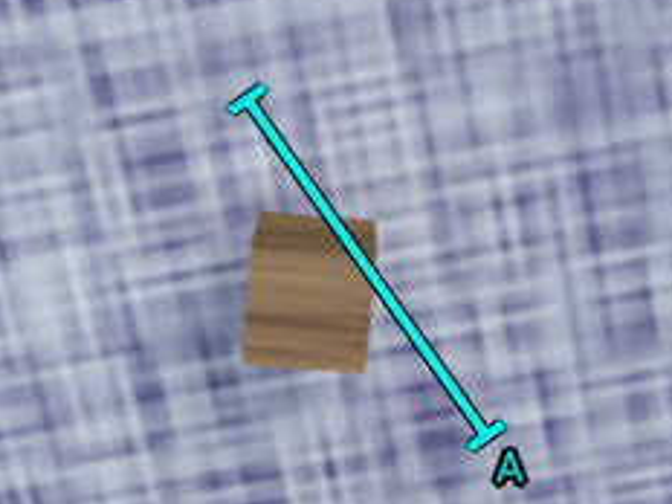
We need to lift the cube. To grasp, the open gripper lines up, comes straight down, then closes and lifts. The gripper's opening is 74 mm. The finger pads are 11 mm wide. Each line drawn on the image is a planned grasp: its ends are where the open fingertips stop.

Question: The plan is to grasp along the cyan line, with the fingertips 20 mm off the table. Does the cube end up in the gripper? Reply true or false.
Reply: false
